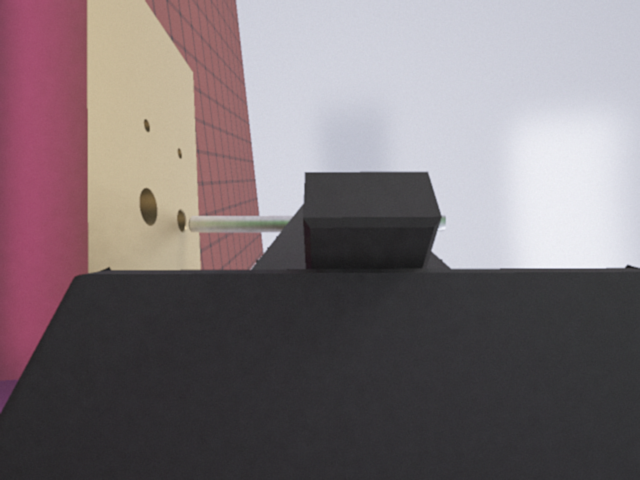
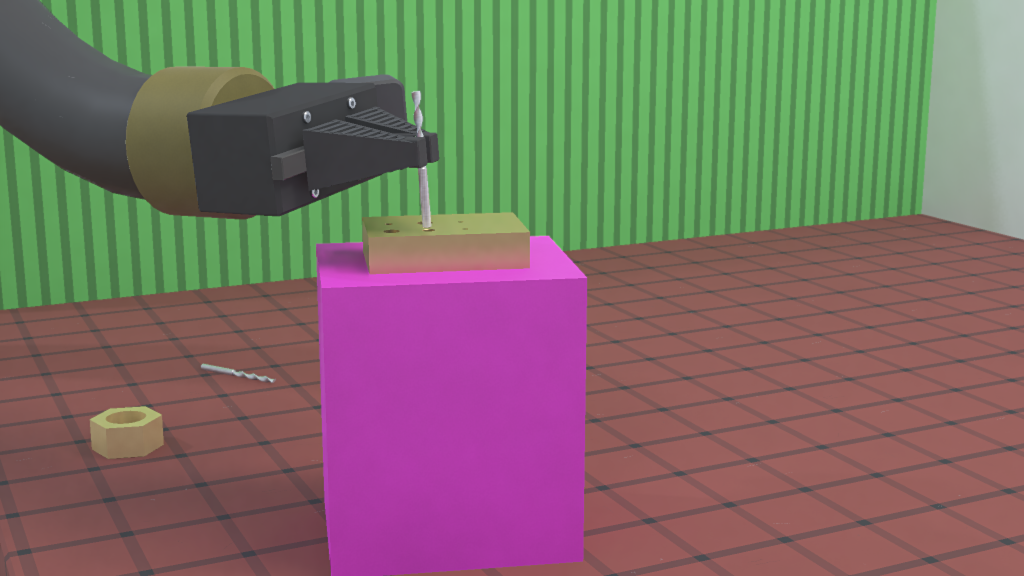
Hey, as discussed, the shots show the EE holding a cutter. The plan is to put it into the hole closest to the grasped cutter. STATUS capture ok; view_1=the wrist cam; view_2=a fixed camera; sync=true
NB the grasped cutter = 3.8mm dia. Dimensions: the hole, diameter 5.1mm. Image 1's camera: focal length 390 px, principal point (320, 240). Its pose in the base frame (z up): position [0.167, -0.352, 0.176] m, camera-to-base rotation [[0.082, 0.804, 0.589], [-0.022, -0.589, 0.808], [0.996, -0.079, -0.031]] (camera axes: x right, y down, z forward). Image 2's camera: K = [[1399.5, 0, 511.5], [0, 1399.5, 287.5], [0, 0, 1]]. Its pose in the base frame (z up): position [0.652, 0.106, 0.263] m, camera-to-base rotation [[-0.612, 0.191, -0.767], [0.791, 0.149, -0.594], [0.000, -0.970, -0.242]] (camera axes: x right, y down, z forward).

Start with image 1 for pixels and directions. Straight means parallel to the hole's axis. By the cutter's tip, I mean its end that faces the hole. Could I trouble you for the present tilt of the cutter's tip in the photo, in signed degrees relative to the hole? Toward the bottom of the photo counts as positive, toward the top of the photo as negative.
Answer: -4°
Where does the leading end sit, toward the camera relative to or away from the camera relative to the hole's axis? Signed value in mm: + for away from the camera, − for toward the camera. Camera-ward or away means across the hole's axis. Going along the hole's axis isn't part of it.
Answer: 1.0
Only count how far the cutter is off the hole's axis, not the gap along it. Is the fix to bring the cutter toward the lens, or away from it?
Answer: Toward the lens, 1.0 mm.
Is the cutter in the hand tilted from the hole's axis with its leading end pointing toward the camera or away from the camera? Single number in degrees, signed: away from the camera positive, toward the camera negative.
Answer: -1
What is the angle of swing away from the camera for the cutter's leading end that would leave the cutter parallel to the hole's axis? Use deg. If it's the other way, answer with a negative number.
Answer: 1
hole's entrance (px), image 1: (182, 220)
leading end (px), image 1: (190, 224)
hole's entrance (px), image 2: (428, 230)
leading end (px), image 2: (427, 227)
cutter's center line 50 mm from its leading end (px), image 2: (417, 110)
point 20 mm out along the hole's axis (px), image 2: (427, 183)
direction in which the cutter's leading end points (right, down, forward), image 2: [0.06, 0.96, 0.28]
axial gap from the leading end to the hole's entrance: 1.5 mm
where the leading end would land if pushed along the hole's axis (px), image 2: (427, 230)
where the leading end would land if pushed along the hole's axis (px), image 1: (184, 224)
